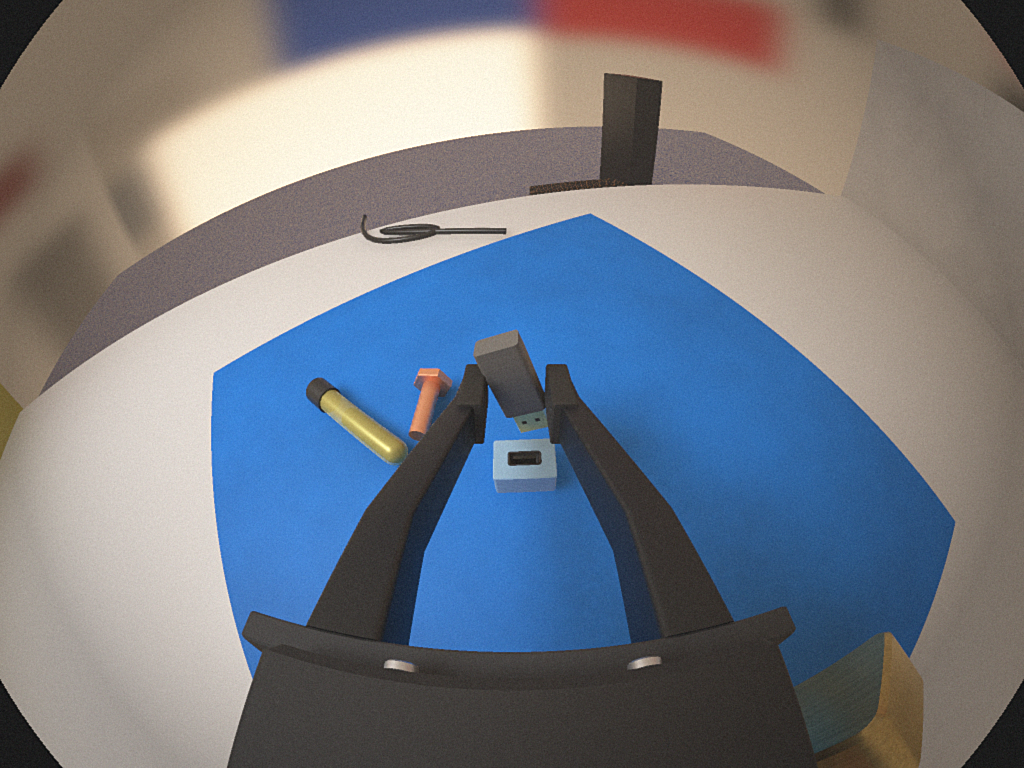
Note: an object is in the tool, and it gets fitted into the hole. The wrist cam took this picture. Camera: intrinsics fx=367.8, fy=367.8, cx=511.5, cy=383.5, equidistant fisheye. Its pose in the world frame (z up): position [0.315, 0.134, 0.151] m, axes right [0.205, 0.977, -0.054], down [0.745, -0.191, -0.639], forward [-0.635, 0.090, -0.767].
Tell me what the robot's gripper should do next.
Tilt the object's upper end 17 degrees right and 8 degrees closer to the camera, pivoting on its tip. Shift the object 5 mm left and 8 mm closer to the camera. Then slide it straight in.
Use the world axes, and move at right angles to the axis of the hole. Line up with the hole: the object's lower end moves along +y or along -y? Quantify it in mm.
6 mm -y
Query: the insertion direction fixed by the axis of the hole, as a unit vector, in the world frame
[0.00, 0.00, -1.00]
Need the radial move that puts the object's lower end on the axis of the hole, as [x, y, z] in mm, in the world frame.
[6.5, -6.3, 0.0]
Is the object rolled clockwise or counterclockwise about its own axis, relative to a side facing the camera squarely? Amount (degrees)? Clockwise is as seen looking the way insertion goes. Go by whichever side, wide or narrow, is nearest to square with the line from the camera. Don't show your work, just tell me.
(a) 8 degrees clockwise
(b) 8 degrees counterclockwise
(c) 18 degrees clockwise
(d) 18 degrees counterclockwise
c
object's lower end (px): [535, 425]
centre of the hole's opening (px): [524, 458]
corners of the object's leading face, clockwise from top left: [521, 424], [549, 418], [549, 427], [521, 433]
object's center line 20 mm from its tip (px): [518, 391]
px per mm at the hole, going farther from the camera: 2.1
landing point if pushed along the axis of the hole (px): [535, 442]
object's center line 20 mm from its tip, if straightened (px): [535, 395]
